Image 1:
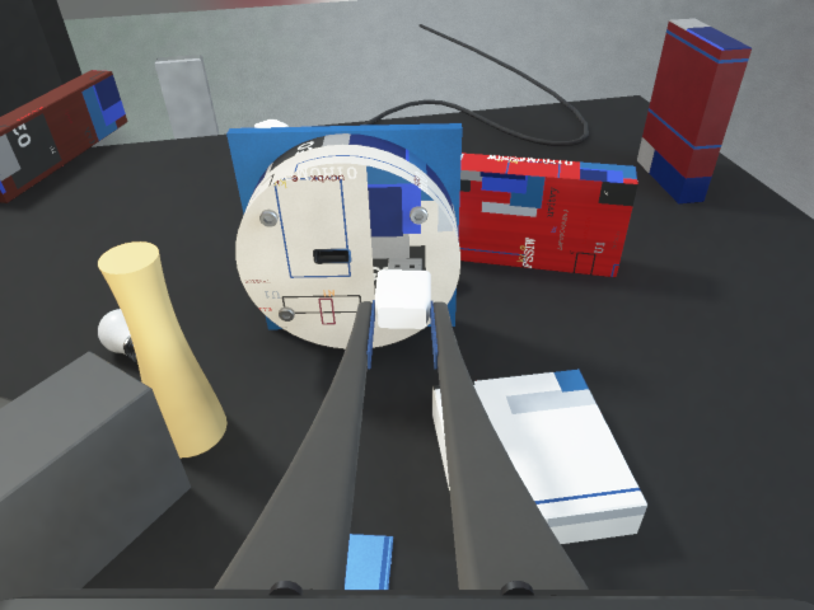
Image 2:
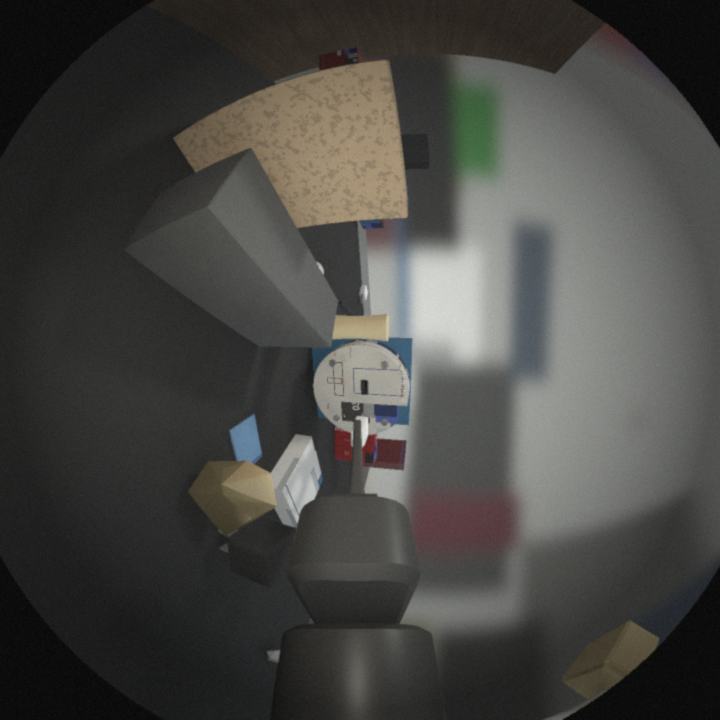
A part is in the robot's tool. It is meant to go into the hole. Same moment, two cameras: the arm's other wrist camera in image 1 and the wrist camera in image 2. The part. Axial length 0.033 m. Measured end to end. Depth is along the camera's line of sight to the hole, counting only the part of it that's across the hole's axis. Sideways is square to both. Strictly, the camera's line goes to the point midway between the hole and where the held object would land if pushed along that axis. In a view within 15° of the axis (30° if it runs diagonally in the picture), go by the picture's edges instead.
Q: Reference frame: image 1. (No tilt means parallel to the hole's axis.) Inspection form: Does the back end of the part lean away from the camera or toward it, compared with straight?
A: The back end leans 2° toward the camera.
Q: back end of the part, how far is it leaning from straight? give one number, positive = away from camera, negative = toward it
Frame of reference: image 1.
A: -2°
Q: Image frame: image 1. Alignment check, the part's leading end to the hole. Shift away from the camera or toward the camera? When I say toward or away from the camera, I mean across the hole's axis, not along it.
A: Away
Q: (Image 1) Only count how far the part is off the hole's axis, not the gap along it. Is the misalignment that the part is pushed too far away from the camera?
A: No
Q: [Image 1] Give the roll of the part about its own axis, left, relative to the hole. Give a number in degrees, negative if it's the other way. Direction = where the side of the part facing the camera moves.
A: -2
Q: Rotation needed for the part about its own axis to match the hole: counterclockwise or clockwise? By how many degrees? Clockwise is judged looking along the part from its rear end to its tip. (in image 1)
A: Counterclockwise, 2°
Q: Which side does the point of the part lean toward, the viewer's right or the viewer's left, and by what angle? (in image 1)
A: The viewer's right, 2°
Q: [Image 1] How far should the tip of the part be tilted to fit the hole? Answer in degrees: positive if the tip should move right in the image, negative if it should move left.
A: -2°
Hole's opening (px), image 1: [332, 256]
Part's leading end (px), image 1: [405, 263]
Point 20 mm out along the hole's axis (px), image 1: [326, 288]
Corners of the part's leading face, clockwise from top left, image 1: [388, 257], [421, 258], [421, 268], [388, 267]
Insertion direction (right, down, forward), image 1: [0.00, -0.62, 0.78]
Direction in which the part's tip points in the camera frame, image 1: [0.03, -0.59, 0.80]
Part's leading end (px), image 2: [364, 419]
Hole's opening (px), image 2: [364, 387]
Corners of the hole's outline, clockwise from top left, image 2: [361, 380], [367, 380], [367, 394], [361, 393]
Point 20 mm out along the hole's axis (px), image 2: [359, 397]
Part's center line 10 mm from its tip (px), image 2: [362, 424]
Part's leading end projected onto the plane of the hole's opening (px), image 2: [366, 415]
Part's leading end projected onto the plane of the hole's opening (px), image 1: [405, 253]
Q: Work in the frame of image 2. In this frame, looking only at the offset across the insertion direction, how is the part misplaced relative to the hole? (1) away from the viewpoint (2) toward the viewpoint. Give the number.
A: 1
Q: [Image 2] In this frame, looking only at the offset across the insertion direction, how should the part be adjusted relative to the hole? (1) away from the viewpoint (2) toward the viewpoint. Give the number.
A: 2
